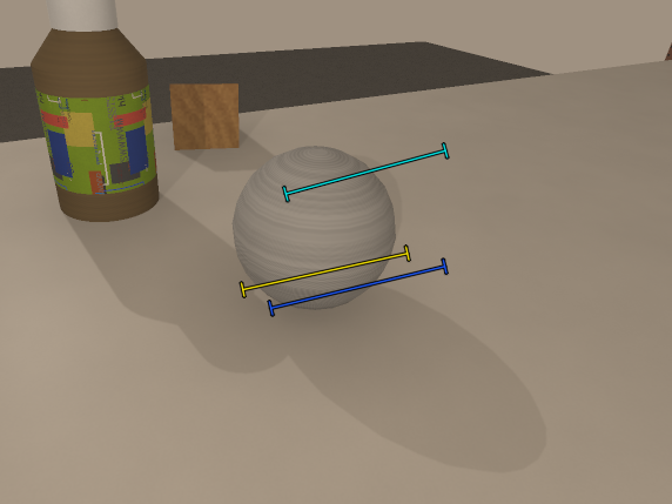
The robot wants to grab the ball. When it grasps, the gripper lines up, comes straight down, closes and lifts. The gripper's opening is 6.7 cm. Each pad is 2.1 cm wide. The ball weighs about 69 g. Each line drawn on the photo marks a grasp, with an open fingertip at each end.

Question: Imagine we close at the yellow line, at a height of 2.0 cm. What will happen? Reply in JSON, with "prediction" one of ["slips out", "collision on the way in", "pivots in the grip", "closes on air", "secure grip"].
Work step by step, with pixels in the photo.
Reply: Open fingertips: (242, 289) and (407, 253)
Way in: clear.
The fingers overlap it by 4.0 cm from their tips.
Width at the pads: 5.9 cm
Once gripped, the pads press on it about 10° from head-on.
Weight: about 69 g
Center of mass: (313, 228), 1.5 cm horizontally from the middle of where it's gripped
The pads can hold that.
Answer: {"prediction": "secure grip"}
